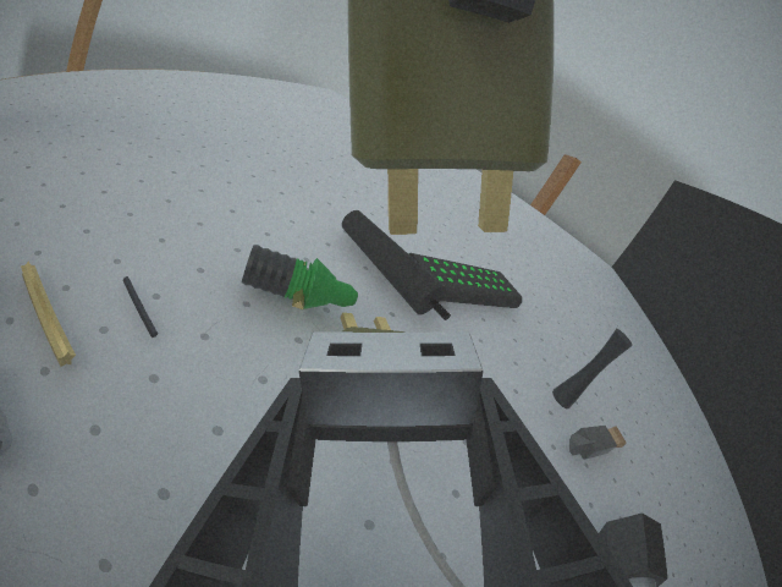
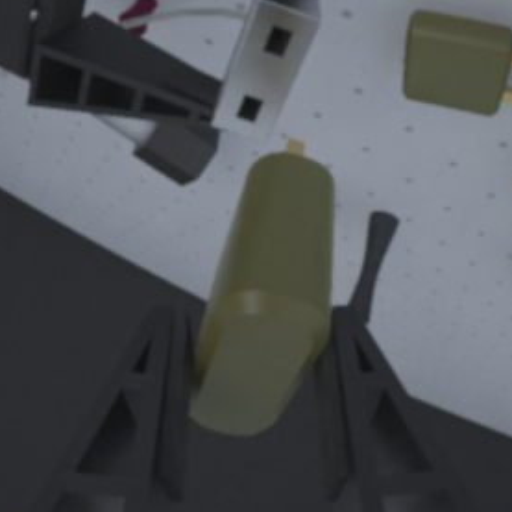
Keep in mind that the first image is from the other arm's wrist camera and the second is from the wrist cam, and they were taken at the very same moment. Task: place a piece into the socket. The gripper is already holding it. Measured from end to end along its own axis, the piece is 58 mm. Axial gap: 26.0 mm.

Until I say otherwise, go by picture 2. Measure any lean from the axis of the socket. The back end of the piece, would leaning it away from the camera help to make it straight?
Yes

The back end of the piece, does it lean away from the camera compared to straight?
No

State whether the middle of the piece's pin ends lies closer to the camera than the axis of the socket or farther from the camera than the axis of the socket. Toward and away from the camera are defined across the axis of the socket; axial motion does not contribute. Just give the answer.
farther

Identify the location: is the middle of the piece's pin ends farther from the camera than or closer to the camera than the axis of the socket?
farther

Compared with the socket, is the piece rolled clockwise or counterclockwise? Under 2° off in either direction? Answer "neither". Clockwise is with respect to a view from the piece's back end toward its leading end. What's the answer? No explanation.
counterclockwise

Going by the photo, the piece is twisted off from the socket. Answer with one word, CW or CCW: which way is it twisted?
CCW

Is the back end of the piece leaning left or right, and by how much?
Left, 5°

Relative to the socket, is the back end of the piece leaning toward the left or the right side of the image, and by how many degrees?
Toward the left side, 5 degrees

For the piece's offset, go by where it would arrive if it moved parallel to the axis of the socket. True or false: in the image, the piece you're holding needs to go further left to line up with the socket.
True

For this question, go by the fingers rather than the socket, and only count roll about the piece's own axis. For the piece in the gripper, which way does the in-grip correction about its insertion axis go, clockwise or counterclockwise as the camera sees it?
counterclockwise
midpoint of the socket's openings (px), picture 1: [390, 349]
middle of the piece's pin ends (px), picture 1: [448, 231]
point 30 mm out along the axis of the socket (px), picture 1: [390, 224]
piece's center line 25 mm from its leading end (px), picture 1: [453, 124]
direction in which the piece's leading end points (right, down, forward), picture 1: [0.01, 0.87, 0.50]
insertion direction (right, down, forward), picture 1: [0.00, 0.91, 0.42]
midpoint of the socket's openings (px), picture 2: [263, 76]
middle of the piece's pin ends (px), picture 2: [280, 185]
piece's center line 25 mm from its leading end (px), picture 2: [268, 254]
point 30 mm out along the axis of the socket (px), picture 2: [257, 138]
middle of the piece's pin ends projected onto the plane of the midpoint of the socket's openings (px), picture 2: [281, 128]
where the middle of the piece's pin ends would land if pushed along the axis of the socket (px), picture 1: [442, 327]

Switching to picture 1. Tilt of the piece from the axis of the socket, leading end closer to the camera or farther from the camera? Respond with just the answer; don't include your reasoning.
farther

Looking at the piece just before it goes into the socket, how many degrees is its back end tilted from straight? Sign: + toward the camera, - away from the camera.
+5°
